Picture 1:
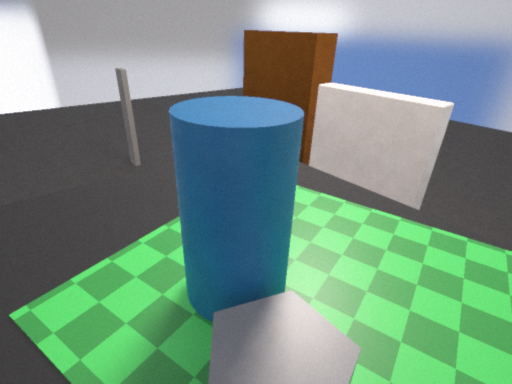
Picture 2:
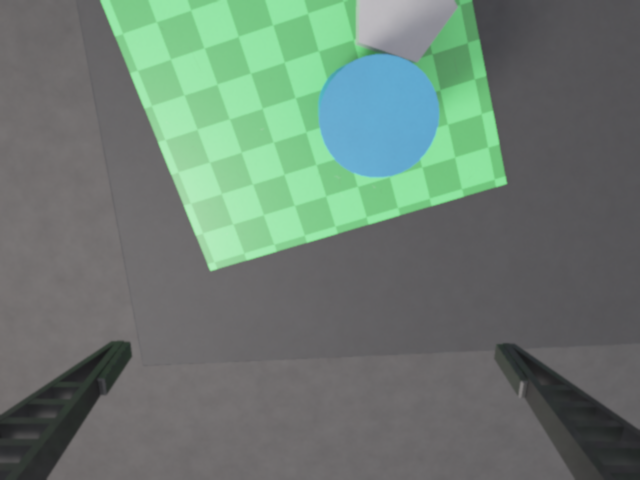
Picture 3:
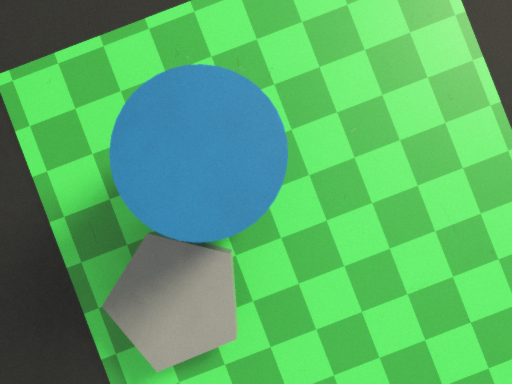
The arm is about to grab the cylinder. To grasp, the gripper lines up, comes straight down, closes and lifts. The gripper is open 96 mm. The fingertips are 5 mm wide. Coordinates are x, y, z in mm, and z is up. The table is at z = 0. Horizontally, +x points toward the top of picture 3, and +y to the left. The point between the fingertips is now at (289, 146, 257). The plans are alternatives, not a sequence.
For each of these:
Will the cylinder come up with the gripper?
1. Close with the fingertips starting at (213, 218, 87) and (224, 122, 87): No
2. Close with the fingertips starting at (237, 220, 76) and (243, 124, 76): Yes
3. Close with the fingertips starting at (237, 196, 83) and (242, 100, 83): No
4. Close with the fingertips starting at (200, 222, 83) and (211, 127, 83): No
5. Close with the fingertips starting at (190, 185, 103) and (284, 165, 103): Yes
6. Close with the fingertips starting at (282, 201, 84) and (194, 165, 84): Yes
